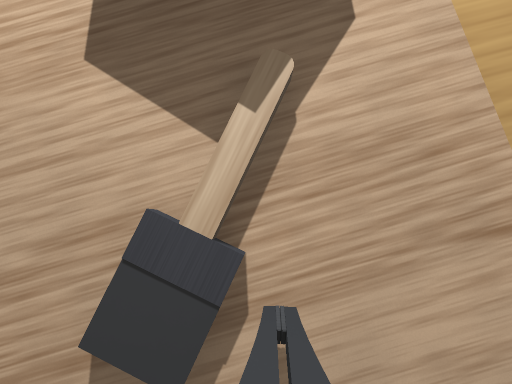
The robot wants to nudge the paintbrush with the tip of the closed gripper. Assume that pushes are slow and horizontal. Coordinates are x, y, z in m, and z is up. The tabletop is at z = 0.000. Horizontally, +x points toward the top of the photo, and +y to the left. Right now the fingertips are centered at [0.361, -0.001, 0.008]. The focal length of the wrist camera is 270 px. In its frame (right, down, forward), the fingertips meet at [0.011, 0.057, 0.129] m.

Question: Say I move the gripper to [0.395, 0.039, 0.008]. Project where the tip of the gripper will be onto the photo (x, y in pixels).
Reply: [199, 240]

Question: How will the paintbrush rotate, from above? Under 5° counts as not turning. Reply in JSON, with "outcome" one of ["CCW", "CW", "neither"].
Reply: {"outcome": "neither"}

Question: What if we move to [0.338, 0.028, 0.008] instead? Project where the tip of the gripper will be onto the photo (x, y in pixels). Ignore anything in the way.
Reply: [218, 362]
